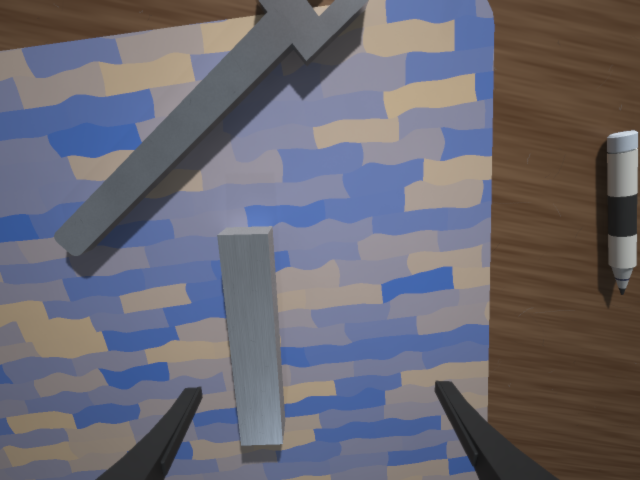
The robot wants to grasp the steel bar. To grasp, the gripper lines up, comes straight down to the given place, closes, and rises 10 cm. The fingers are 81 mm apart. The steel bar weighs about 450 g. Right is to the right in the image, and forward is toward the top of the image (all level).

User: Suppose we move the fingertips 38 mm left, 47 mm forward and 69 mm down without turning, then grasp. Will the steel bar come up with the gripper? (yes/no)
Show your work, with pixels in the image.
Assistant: Open fingertips: [166, 219] and [322, 216]
Their height above the table: 8 mm
Way in: clear.
Between the pads: nothing. They close 4 mm to the side of it.
Answer: no

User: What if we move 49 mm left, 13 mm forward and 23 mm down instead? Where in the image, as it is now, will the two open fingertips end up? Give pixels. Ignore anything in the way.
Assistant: [99, 324] and [298, 320]

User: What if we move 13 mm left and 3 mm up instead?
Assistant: [160, 398] and [399, 392]
